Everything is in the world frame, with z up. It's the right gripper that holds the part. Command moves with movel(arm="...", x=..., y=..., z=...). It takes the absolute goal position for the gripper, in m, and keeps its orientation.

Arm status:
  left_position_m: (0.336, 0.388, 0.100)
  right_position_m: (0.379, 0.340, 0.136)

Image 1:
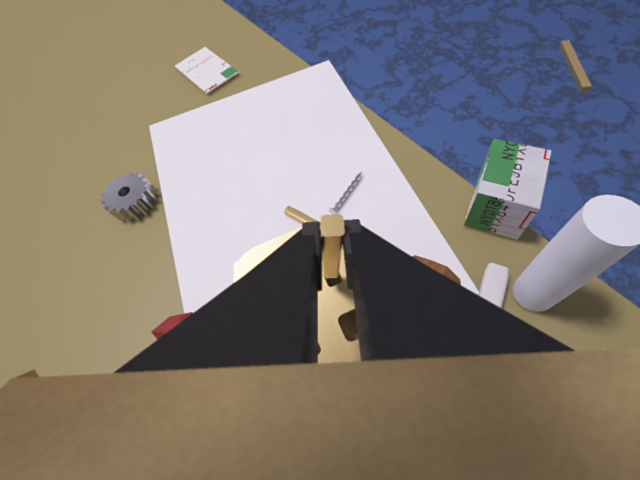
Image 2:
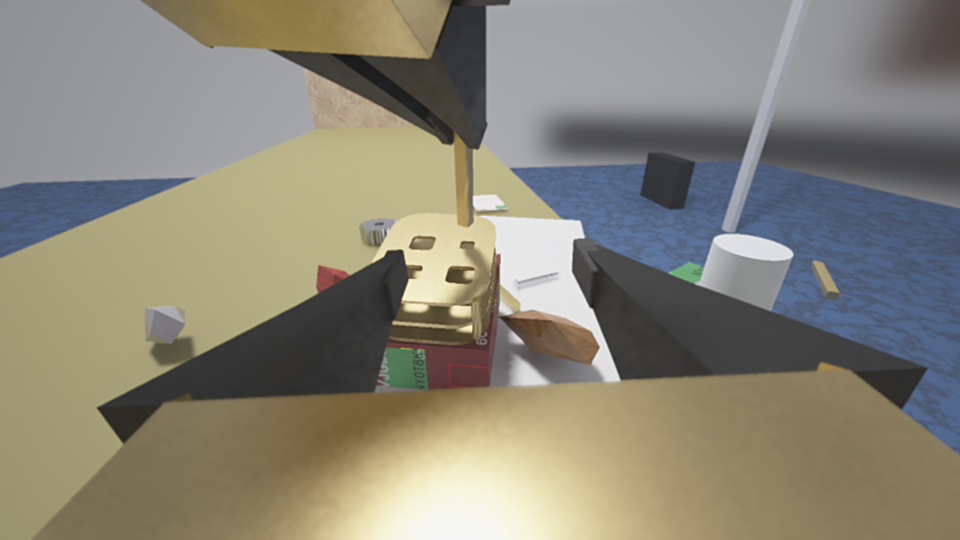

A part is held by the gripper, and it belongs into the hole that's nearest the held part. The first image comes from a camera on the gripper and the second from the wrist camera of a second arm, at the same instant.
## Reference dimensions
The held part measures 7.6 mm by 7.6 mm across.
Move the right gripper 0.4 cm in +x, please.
movel(arm="right", x=0.383, y=0.340, z=0.136)
